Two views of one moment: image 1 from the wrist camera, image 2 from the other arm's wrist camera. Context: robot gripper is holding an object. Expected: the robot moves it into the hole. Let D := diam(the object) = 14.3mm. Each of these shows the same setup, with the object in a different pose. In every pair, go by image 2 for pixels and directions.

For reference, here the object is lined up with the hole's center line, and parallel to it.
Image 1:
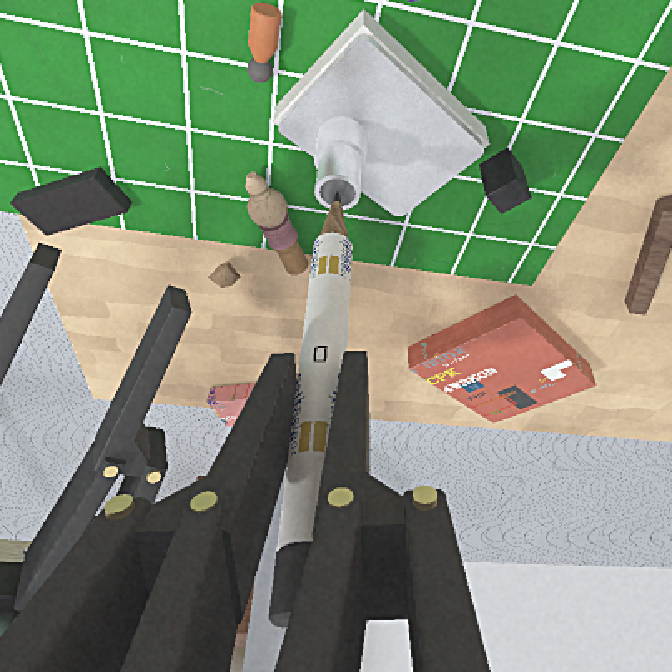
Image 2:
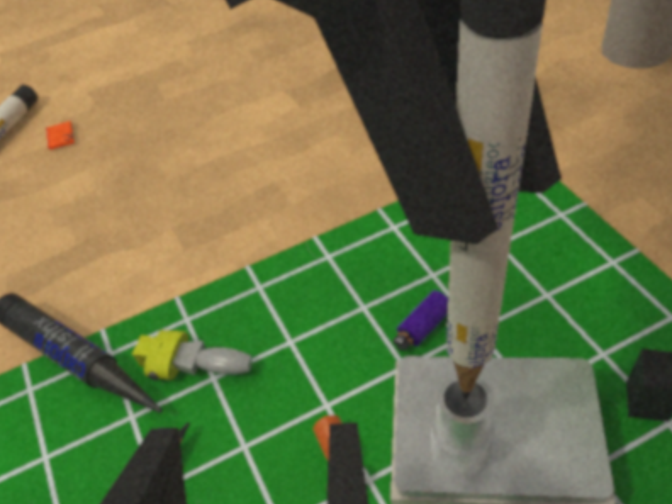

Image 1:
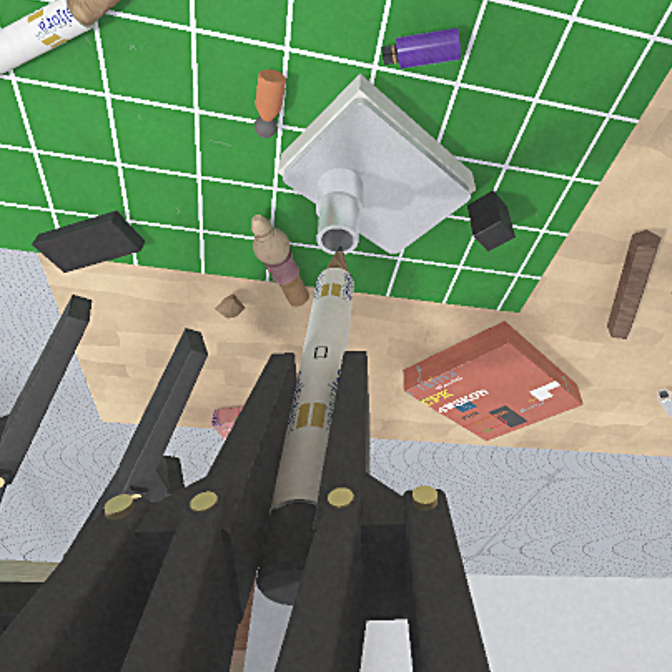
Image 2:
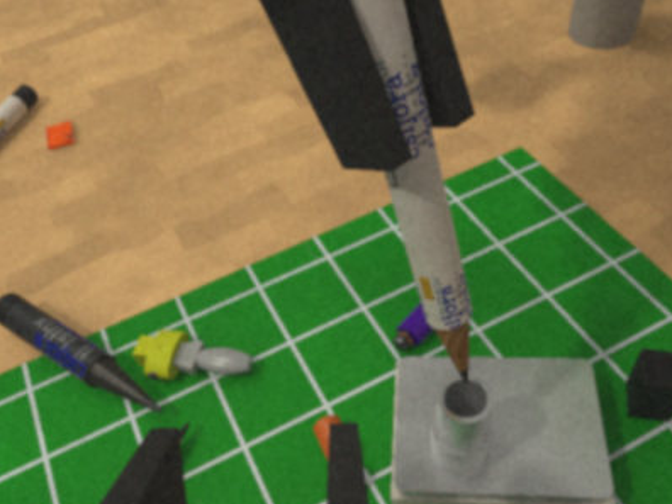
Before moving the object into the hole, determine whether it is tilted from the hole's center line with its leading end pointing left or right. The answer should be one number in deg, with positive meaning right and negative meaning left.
13

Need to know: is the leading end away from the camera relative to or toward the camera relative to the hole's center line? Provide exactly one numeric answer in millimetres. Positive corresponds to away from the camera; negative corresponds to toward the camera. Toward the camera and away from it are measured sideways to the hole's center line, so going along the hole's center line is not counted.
3

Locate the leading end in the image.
(466,382)

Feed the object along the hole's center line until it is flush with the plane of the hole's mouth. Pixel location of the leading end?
(465,391)

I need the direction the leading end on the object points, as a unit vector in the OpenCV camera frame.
[0.28, 0.74, 0.61]

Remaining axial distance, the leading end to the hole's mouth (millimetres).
6 mm

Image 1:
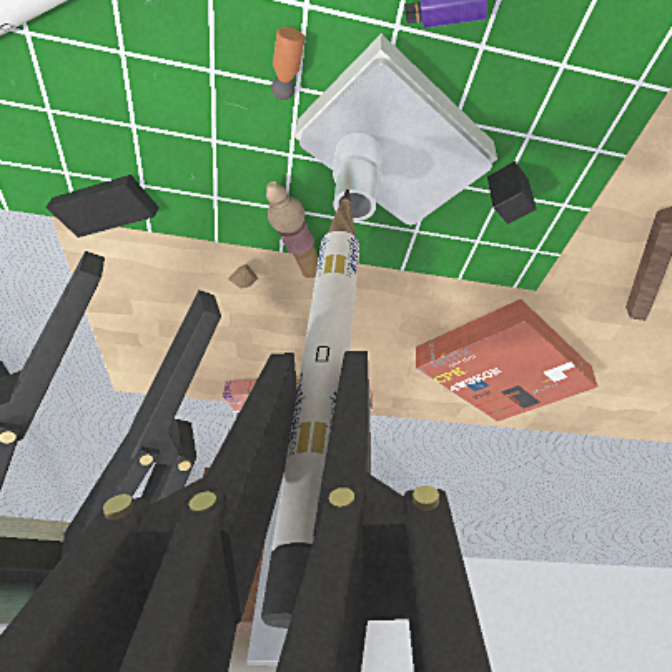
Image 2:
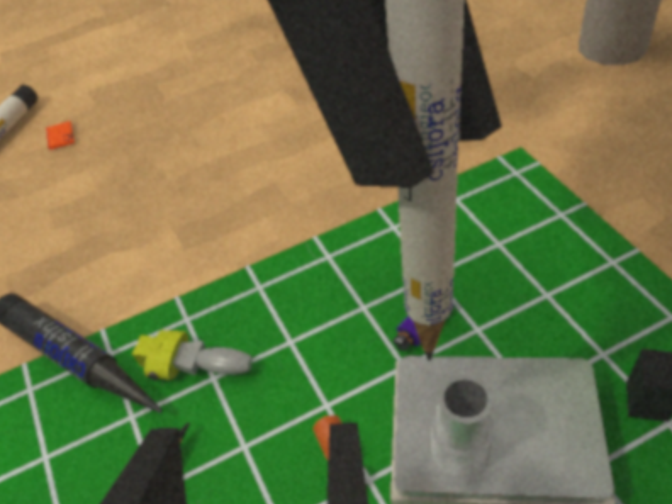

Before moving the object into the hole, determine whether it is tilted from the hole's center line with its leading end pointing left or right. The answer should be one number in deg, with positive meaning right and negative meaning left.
0

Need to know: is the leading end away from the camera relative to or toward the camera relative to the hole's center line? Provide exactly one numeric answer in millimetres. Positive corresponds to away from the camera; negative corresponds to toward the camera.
9

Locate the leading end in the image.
(429,359)

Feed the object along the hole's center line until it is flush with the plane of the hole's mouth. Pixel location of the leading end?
(429,372)

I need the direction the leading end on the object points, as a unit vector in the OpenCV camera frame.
[0.10, 0.59, 0.80]

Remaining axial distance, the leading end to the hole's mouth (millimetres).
9 mm

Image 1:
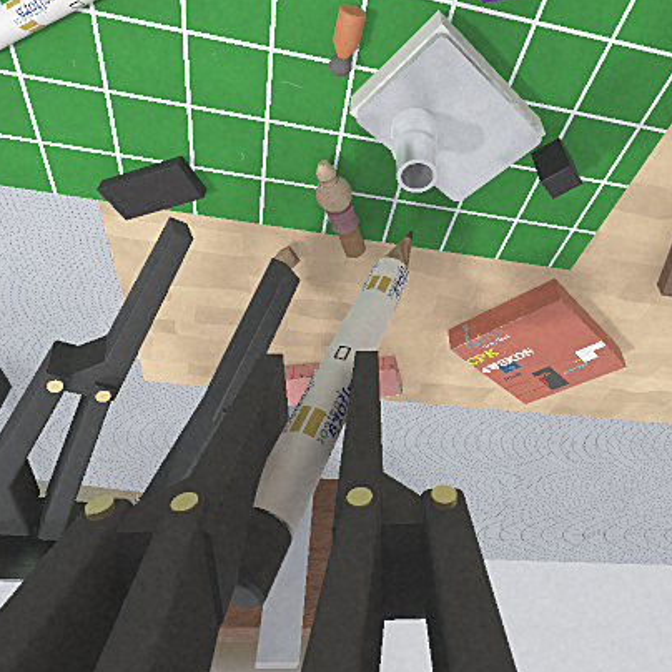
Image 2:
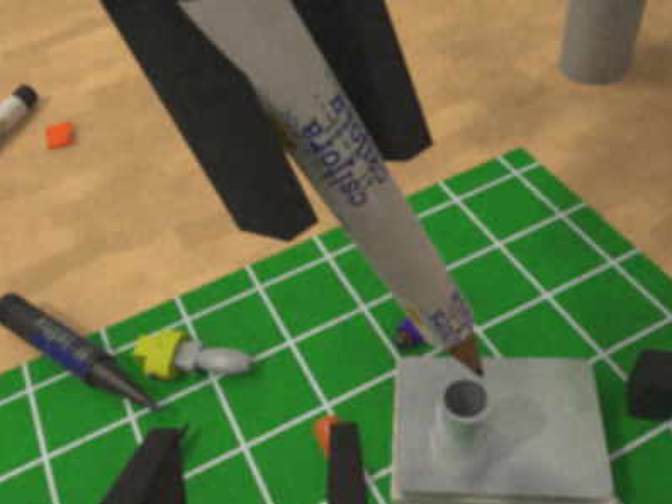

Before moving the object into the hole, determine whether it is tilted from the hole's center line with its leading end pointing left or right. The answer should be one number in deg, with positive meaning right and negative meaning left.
20

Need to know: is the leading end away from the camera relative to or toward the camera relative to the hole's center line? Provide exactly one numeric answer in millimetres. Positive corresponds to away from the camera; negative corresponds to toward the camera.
-8

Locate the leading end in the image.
(481,375)

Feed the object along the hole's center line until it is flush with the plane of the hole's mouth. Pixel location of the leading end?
(476,420)

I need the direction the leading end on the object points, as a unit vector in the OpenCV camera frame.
[0.44, 0.51, 0.74]

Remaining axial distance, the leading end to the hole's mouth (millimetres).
28 mm

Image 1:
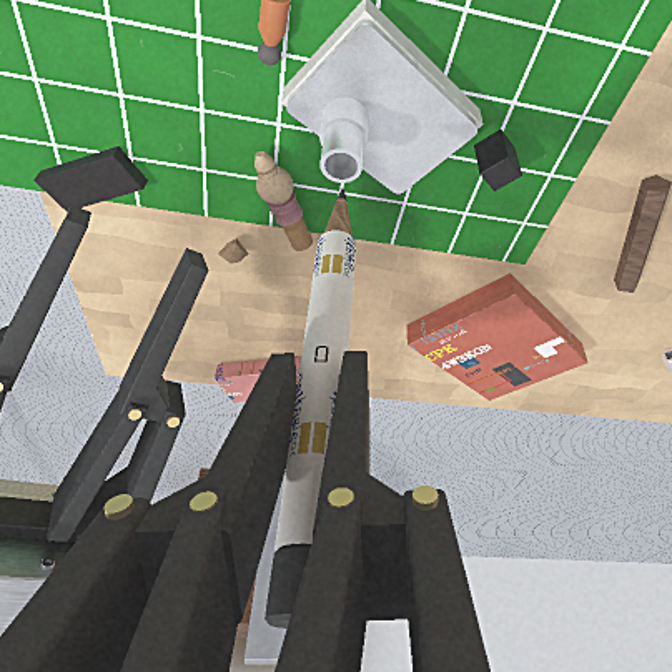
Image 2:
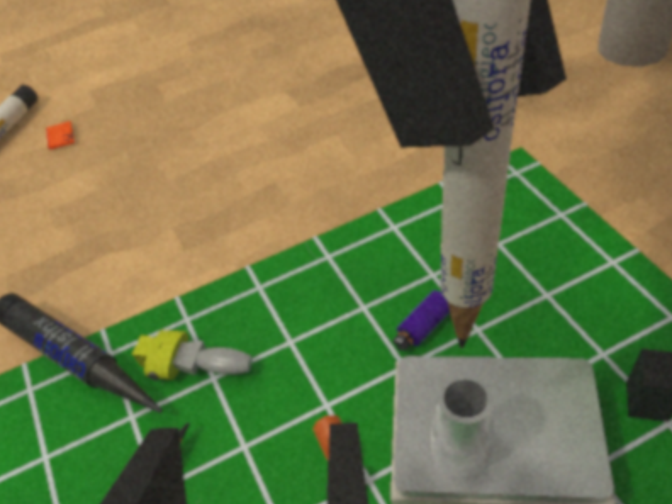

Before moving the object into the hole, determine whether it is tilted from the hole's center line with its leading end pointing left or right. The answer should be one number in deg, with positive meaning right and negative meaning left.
0

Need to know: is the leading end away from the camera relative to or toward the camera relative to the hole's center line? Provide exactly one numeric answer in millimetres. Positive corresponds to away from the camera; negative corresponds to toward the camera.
5

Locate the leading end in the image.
(461,346)

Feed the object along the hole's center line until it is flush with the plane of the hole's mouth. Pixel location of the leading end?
(458,384)

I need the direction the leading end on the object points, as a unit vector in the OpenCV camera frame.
[0.10, 0.58, 0.81]

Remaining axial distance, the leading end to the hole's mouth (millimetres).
23 mm
